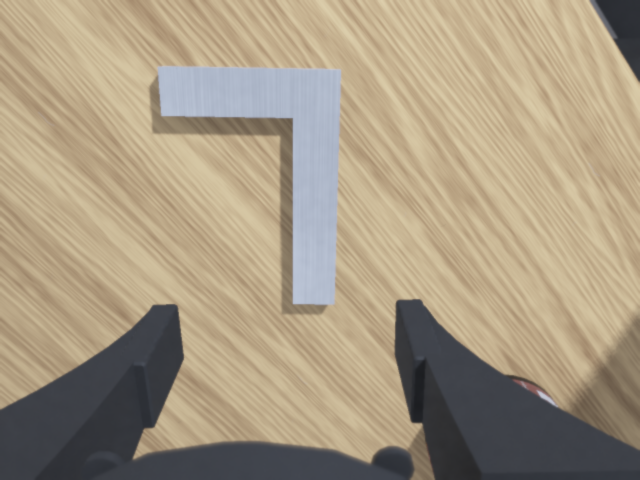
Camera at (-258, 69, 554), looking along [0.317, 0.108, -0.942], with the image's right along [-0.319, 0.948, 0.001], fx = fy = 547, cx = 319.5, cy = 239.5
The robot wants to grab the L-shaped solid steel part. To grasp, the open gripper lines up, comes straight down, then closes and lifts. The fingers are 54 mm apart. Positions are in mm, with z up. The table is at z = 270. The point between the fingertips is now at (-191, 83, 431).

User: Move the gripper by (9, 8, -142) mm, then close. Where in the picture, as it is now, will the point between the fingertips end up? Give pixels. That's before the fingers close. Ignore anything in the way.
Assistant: (313, 211)

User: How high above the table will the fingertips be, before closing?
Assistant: 18 mm

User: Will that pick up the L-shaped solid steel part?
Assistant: No.

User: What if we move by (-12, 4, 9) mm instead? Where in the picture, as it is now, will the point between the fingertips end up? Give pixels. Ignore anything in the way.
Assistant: (316, 311)

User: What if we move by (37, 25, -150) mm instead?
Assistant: (327, 264)

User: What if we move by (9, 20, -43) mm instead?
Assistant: (343, 306)
